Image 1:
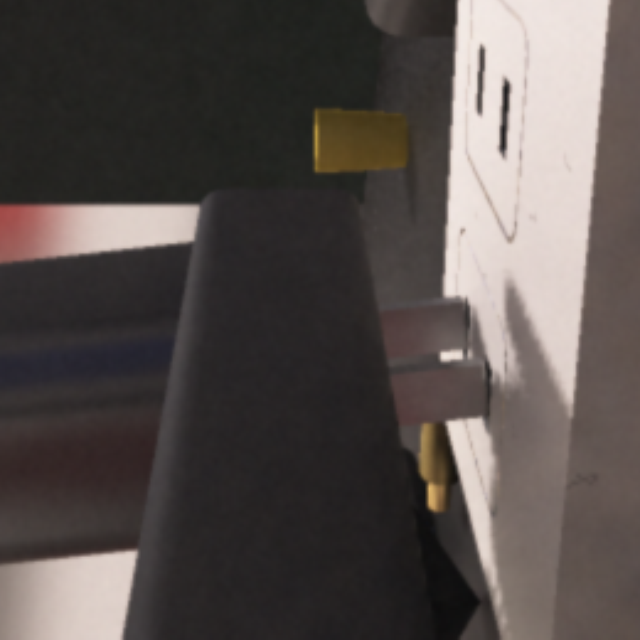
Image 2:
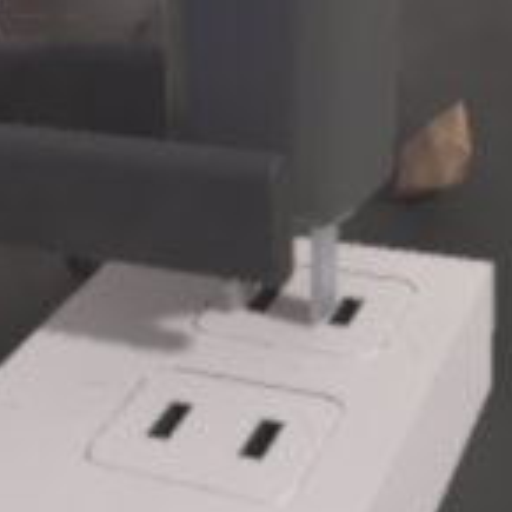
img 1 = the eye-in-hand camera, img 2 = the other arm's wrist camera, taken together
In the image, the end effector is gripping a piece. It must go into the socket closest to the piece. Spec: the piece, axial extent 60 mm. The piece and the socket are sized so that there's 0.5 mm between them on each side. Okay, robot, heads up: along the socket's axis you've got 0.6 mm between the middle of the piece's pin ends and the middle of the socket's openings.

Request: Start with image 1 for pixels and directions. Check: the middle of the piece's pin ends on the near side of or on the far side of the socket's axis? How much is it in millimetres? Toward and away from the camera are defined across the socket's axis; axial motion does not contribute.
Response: near side, 3.4 mm

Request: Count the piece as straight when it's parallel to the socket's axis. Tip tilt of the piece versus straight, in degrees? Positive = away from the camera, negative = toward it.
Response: -5°

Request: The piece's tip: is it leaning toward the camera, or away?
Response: toward

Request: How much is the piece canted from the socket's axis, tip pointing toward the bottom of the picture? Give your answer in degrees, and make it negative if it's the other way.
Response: -6
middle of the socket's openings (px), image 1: (476, 361)
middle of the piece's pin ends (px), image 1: (476, 352)
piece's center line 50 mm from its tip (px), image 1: (29, 401)
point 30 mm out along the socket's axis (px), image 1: (212, 364)
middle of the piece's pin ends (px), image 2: (282, 308)
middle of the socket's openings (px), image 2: (304, 305)
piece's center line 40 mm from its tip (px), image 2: (282, 35)
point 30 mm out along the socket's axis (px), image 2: (292, 114)
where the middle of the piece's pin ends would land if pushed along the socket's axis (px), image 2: (282, 311)
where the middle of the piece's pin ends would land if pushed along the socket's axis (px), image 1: (481, 352)

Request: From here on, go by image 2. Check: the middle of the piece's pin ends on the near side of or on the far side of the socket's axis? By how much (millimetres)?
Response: near side, 1.5 mm
